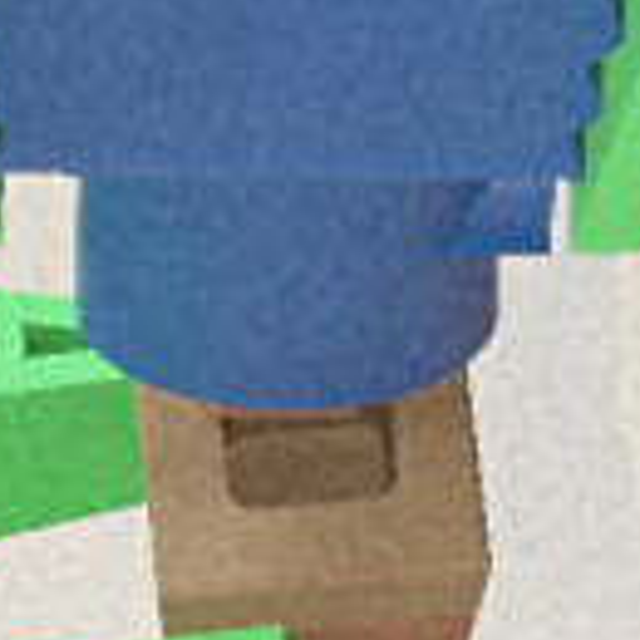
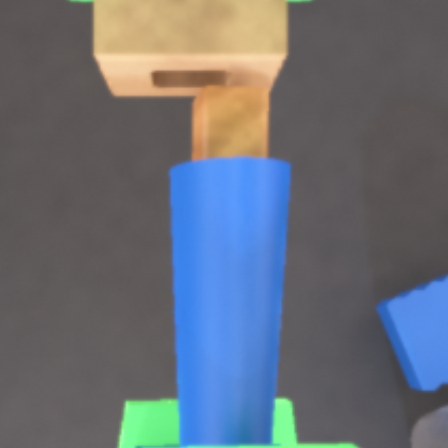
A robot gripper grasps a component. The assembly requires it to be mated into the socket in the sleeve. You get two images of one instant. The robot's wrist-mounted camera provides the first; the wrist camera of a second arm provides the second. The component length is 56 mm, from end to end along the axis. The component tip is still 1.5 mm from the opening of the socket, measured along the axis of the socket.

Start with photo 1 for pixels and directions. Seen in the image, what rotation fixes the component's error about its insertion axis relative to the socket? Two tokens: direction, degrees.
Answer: anticlockwise 7
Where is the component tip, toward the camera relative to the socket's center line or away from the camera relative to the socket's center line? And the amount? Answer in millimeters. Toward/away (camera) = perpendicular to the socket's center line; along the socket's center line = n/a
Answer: Away, 3.5 mm
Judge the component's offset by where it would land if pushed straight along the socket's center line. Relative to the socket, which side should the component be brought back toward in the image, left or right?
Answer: Right
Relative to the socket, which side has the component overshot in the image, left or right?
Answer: Left
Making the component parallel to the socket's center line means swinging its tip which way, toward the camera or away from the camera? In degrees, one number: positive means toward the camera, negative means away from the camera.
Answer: 1
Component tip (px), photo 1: (286, 368)
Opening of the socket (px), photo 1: (309, 440)
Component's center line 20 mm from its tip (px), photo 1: (288, 185)
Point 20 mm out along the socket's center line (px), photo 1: (317, 268)
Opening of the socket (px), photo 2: (190, 80)
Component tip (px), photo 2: (229, 94)
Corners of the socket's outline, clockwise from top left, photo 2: (150, 70), (230, 70), (226, 89), (154, 89)
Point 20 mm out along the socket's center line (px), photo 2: (190, 291)
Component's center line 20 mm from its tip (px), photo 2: (226, 307)
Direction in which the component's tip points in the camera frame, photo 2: [0.01, -1.00, -0.04]
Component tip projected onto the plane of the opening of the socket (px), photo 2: (229, 78)
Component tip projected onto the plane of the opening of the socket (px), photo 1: (285, 379)
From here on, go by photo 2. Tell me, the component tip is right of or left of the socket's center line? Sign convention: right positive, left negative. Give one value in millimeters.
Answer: 3.7
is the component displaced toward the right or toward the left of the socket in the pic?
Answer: toward the right
